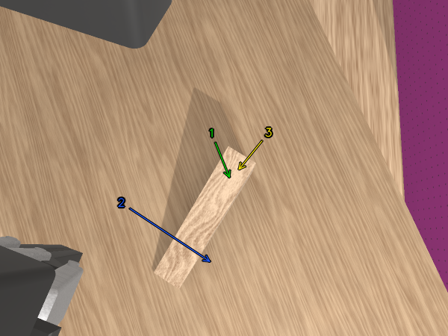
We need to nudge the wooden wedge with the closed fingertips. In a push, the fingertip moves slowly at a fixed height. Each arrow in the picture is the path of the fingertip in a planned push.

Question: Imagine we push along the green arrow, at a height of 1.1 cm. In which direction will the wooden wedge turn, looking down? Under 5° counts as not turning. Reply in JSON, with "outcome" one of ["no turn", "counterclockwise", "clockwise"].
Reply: {"outcome": "clockwise"}
